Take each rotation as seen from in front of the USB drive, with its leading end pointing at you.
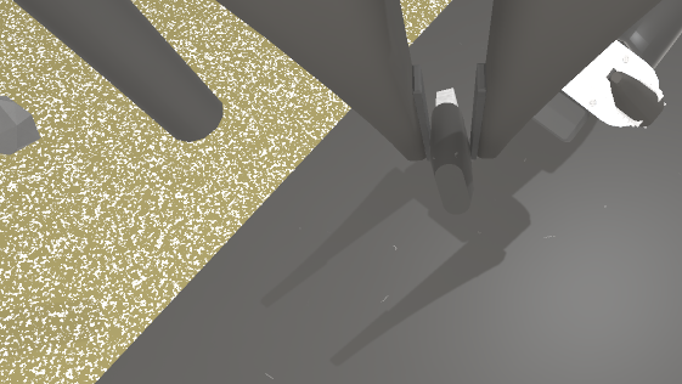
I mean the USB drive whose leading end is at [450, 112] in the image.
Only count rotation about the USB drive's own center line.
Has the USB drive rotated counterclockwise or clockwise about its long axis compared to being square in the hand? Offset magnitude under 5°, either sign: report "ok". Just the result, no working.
clockwise

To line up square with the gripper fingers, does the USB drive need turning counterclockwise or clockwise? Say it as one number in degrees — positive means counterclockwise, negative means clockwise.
12

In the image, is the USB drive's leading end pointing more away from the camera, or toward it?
away
